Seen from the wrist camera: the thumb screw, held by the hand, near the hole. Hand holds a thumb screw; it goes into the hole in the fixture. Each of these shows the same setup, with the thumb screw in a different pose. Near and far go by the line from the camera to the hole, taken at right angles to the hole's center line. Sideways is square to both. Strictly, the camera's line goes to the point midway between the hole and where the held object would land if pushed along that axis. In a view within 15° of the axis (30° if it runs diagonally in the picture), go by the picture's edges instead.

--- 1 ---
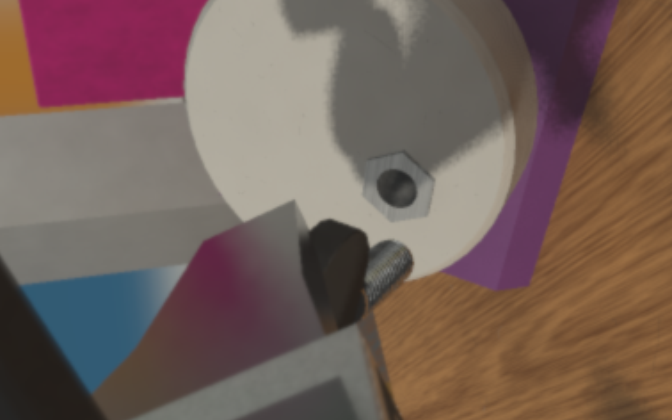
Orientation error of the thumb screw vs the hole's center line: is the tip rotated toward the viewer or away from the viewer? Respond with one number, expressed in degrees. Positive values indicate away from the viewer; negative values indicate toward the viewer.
14
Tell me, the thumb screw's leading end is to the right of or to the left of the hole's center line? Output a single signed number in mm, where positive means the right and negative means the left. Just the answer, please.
9

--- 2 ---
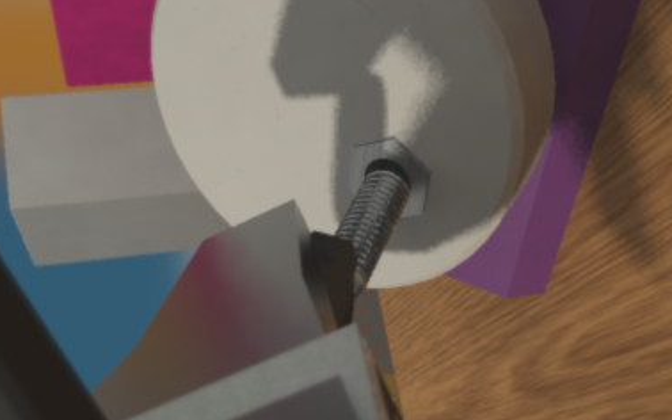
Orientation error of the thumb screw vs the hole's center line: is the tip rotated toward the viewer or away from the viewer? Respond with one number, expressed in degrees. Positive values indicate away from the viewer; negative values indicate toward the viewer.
-5
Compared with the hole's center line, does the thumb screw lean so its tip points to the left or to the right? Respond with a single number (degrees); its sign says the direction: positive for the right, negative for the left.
-10
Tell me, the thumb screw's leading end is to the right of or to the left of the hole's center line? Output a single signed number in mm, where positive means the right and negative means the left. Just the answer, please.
1
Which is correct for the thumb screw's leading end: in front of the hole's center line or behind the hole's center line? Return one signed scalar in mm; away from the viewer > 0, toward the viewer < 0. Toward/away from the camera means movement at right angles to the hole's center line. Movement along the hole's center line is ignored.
-2

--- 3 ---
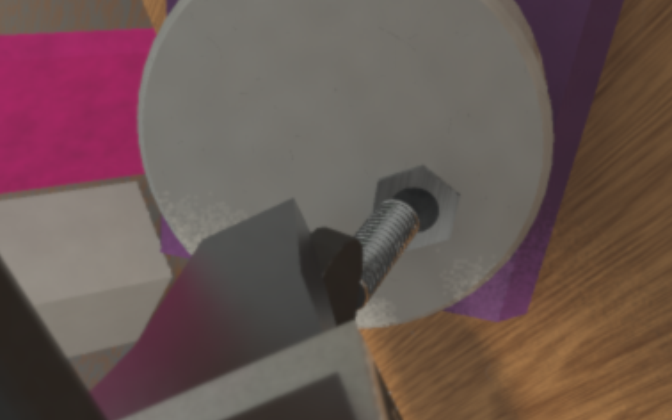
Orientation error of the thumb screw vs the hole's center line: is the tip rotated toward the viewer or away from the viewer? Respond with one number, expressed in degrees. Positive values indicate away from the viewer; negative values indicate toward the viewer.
-8
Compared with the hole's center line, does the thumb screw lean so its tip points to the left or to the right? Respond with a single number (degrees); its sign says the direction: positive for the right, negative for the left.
14
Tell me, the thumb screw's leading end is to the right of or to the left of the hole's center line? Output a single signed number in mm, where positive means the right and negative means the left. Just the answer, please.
-3
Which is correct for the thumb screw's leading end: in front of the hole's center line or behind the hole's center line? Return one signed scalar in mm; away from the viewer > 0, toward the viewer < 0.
1
